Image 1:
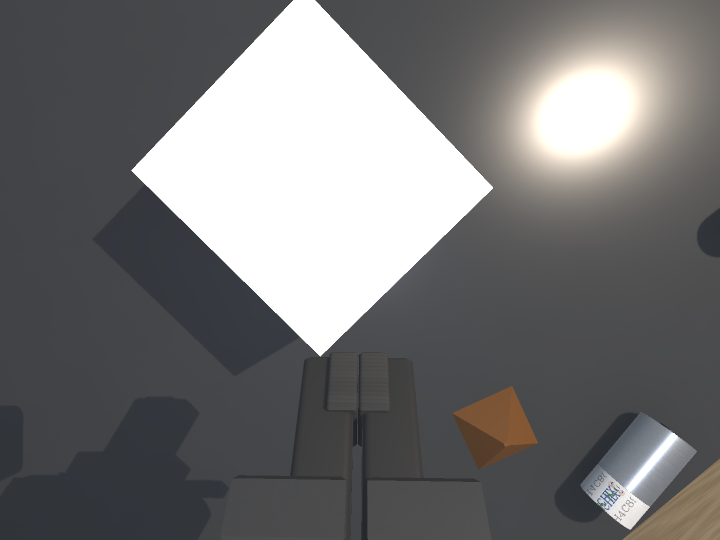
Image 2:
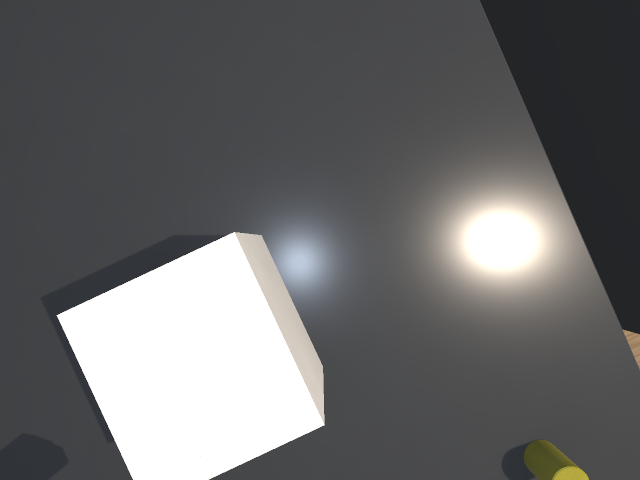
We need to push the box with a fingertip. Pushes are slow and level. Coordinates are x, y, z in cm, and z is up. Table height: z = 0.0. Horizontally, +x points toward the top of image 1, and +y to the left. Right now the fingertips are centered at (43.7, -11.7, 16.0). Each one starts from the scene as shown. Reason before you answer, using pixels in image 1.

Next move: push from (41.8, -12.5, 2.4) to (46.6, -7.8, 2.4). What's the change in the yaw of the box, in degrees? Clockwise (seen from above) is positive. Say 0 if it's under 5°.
Center of mass: (321, 189)
Path: (373, 330) to (290, 248)
Looking along the push, its line passes 3.6 cm left of the center of mass.
Pushing on the left turns it clockwise.
Answer: 31

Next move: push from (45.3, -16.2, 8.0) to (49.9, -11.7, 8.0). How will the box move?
Center of mass: (321, 189)
Path: (460, 280) to (359, 176)
Looking along the push, its line passes 1.6 cm right of the center of mass.
Pushing on the right turns it counterclockwise.
Answer: It slides, and turns counterclockwise by about 10° (seen from above).
